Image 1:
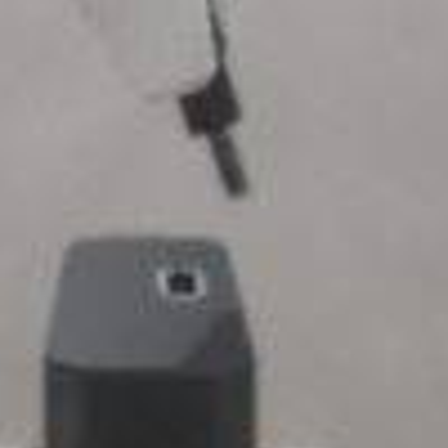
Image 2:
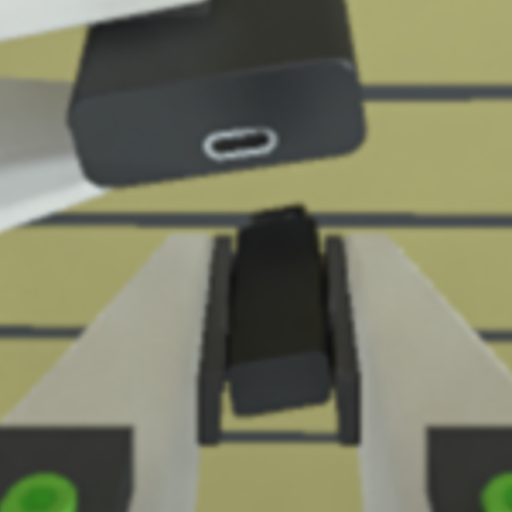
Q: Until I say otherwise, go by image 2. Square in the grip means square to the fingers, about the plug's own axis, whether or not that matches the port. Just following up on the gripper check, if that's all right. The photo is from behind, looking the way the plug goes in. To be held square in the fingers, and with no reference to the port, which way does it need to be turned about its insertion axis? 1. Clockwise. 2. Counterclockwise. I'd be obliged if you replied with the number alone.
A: 1
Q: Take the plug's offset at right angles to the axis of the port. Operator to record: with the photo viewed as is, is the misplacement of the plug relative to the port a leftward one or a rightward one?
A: Rightward
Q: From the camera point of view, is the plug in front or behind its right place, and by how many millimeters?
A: Behind, 5 mm
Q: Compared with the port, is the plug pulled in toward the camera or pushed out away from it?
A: Pushed out
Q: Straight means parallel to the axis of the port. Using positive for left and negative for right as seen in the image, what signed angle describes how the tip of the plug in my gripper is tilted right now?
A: -2°
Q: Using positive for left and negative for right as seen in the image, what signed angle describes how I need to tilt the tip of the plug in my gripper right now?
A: 2°
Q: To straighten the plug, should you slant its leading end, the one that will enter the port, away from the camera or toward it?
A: toward
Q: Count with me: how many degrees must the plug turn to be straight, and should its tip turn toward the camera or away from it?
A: 19 degrees, toward the camera.
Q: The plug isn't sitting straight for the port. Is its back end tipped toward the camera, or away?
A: Toward
